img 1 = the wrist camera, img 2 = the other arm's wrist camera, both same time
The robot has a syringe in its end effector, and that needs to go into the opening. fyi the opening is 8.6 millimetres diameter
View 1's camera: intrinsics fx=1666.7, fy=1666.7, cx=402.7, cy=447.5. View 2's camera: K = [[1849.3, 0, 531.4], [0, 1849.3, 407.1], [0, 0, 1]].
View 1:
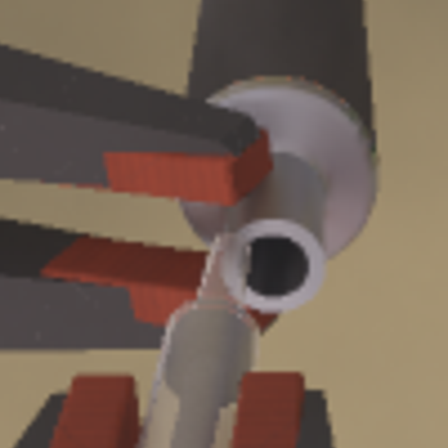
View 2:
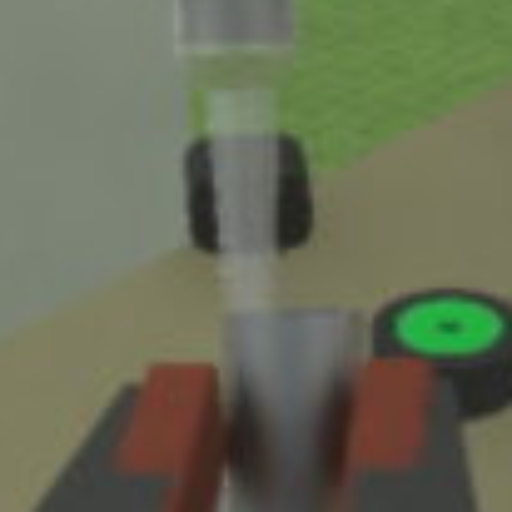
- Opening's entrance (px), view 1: (273, 266)
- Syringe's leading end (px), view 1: (231, 249)
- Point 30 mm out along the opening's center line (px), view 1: (269, 396)
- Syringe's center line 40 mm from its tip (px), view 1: (195, 426)
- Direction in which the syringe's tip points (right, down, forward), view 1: [0.00, -0.55, 0.84]
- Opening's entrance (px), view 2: (293, 312)
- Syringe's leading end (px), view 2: (252, 312)
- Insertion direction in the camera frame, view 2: [0.02, 0.99, 0.10]
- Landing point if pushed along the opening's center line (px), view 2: (252, 315)
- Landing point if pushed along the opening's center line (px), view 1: (231, 248)

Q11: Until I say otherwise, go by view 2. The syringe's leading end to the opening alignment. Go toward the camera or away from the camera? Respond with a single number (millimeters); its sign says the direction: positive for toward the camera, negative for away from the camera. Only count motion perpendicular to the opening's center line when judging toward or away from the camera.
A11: -4.3

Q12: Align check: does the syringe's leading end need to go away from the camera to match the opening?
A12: Yes

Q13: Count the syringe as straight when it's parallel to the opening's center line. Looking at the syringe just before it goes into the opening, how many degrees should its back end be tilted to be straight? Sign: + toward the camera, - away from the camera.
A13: -2.7°

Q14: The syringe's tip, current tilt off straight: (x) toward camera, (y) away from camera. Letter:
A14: y

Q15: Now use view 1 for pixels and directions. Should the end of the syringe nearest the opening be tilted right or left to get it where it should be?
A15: left

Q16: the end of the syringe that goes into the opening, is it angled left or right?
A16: right
